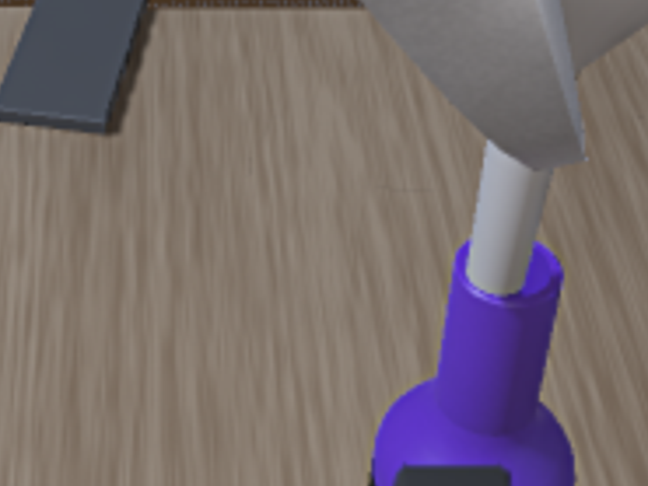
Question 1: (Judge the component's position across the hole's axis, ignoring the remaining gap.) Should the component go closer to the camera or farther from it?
Farther
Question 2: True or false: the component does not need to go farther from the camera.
False
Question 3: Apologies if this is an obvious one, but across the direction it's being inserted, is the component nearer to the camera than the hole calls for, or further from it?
nearer
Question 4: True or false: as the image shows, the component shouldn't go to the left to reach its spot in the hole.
True
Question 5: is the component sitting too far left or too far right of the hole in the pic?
too far left
